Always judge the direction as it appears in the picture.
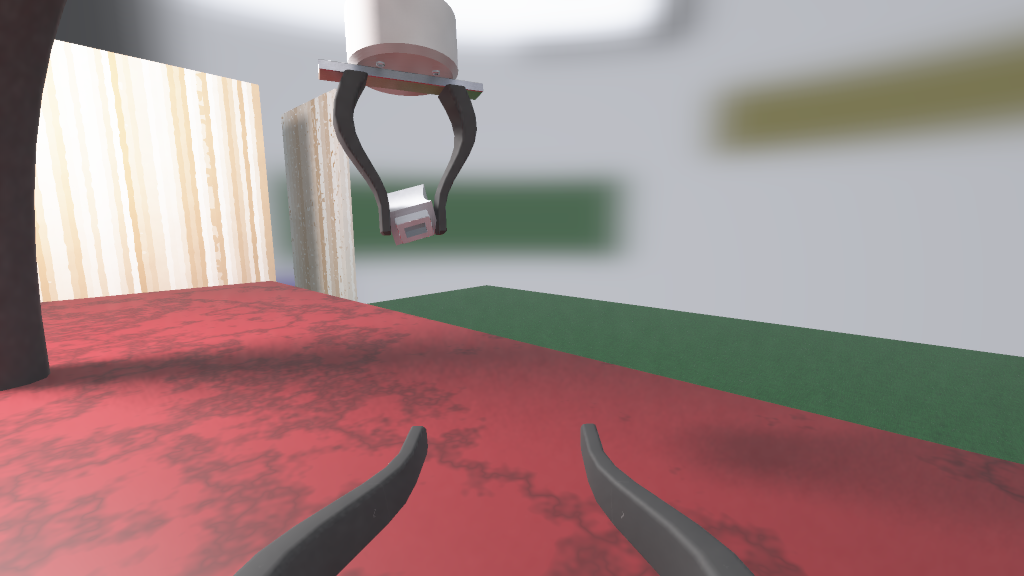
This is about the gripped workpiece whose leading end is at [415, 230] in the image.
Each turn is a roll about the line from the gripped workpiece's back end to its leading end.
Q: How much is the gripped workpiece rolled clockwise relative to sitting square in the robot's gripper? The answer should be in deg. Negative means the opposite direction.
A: -19
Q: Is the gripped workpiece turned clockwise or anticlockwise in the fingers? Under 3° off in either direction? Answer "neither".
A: anticlockwise
